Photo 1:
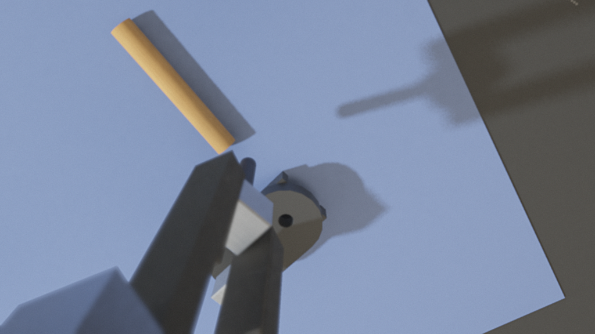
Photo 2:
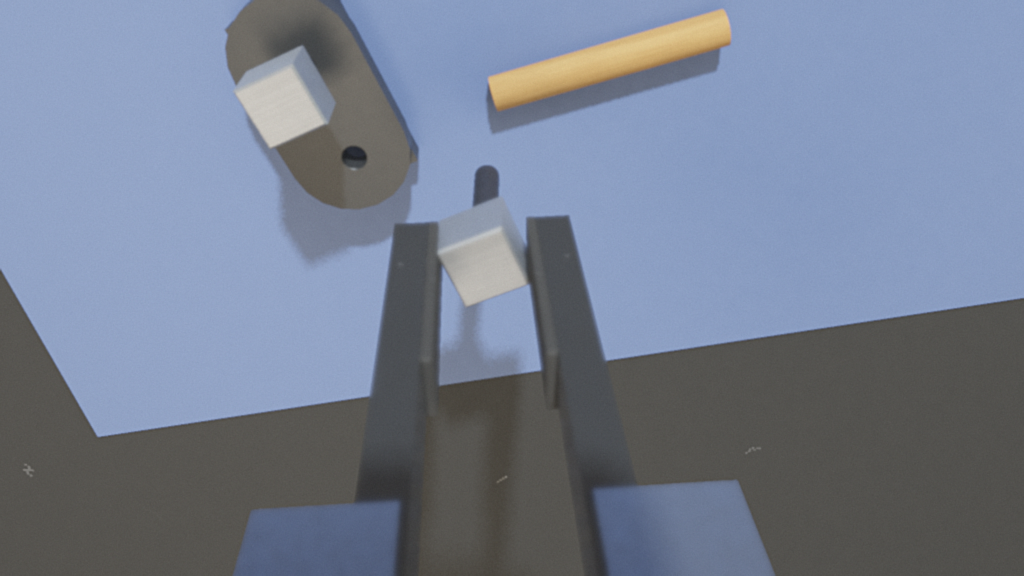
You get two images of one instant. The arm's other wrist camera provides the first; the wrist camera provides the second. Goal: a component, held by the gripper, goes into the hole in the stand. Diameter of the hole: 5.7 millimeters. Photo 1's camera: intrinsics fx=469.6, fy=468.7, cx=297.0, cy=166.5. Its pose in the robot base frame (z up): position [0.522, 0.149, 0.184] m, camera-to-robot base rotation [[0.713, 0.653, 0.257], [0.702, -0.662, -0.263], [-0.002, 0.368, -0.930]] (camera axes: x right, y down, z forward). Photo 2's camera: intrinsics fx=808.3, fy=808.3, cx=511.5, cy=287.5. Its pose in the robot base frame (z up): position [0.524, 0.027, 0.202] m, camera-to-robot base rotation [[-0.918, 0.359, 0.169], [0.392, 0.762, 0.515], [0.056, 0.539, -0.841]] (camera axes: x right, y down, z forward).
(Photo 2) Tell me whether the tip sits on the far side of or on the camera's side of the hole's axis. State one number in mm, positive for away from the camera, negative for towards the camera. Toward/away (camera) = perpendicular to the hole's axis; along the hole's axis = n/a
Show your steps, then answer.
Photo 2: tip at (486, 175), hole at (354, 157)
Photo 1: tip at (248, 164), hole at (285, 220)
Let g be the gap along the axis, d the offset away from photo 2's camera, and s the offset to the right in photo 2
s ≈ 29.9 mm
In photo 2 it looks -4.4 mm out along the axis: 0.42 g + 0.89 d - 0.17 s = -4.4
In photo 1 it looks -18.0 mm out along the axis: 0.47 g - 0.25 d - 0.84 s = -18.0
Solving: g = 12.4 mm, d = -5.1 mm
Answer: -5.1
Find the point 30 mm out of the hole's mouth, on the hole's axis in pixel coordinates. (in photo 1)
(283, 265)
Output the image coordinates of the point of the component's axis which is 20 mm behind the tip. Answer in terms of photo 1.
(242, 191)
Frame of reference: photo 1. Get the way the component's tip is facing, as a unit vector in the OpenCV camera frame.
[-0.02, -0.41, 0.91]
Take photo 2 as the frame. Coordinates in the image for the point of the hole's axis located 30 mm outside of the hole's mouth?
(338, 218)
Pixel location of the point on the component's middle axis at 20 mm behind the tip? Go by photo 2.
(485, 218)
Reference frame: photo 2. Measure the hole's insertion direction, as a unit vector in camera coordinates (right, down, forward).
[-0.06, -0.54, 0.84]
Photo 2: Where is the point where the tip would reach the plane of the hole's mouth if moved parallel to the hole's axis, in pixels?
(485, 152)
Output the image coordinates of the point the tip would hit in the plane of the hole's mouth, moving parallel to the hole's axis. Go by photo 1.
(251, 151)
